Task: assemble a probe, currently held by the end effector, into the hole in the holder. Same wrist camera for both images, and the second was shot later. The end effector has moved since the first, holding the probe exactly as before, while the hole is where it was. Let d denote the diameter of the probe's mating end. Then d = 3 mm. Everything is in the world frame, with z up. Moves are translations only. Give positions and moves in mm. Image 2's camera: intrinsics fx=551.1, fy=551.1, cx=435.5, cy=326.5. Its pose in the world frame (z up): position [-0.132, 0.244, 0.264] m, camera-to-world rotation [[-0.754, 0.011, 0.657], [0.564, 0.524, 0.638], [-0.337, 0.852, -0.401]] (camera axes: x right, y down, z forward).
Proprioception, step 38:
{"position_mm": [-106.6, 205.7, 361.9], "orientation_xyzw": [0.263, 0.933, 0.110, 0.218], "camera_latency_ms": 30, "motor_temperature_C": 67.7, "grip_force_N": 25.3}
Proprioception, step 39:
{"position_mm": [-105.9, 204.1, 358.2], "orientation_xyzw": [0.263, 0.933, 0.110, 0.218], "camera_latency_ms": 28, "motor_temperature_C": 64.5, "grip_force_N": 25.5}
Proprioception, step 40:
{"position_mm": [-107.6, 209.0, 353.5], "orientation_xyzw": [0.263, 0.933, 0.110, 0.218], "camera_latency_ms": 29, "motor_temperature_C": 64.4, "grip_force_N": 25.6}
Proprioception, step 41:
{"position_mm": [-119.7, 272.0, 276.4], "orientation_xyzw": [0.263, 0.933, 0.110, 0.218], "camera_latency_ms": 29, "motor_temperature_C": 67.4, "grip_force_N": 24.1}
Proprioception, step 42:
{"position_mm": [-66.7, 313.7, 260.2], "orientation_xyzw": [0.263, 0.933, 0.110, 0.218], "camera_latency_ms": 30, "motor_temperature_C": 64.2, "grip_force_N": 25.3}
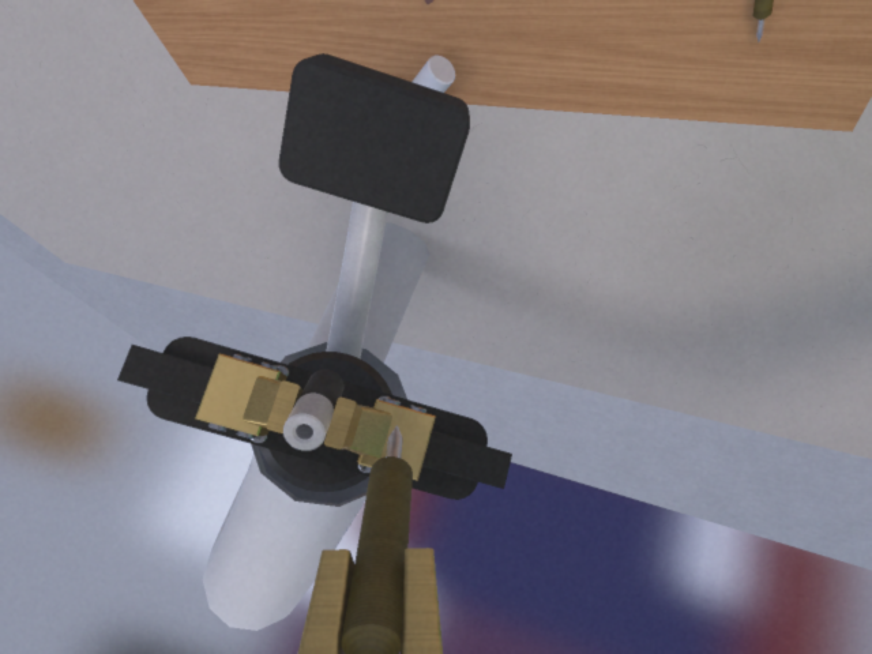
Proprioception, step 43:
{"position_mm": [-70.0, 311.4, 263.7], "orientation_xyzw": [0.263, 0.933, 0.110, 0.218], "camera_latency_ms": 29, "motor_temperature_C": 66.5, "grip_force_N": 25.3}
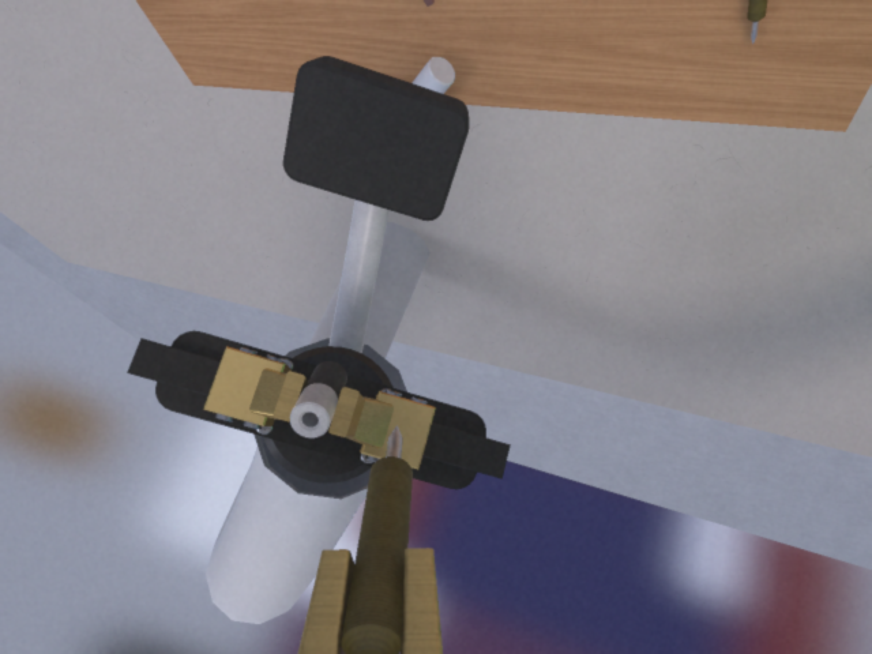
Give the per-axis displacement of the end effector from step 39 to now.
[35.9, 107.3, -94.5]
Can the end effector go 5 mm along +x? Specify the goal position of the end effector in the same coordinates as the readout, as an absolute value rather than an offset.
[-65.0, 311.4, 263.7]
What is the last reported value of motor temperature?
66.5 C
